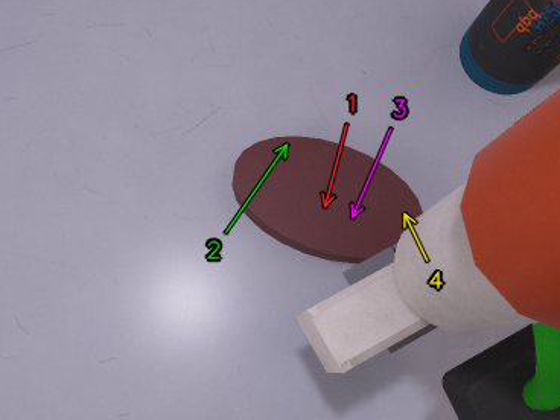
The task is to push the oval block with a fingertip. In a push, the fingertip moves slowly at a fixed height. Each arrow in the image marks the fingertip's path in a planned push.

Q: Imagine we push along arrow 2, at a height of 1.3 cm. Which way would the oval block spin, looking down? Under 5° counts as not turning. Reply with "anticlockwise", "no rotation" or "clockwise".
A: clockwise
